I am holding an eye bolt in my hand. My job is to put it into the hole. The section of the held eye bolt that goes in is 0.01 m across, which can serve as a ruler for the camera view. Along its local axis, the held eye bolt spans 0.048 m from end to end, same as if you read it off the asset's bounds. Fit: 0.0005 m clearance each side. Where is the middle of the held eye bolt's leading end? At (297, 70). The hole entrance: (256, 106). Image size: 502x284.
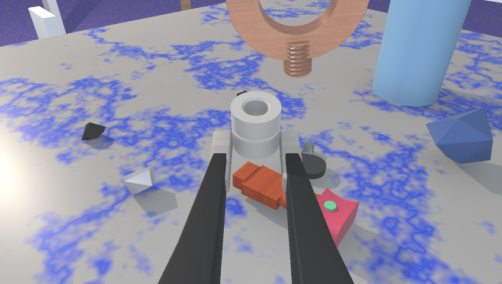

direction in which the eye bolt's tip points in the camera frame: [0.09, 0.71, 0.70]
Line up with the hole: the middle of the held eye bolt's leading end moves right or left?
left
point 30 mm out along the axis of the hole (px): (256, 43)
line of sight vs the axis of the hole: 51°
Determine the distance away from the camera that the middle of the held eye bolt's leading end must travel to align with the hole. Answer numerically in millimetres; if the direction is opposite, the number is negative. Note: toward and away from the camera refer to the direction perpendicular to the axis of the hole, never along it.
13.9
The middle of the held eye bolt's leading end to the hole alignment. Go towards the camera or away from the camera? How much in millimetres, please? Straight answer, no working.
away, 13.9 mm
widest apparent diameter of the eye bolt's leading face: 28 px
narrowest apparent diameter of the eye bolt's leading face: 15 px
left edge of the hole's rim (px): (243, 105)
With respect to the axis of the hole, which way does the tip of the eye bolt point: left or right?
right
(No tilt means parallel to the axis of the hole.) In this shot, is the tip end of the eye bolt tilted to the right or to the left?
It's tilted to the right.
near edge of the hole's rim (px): (255, 114)
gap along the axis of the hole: 28.0 mm
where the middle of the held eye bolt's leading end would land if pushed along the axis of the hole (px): (291, 129)
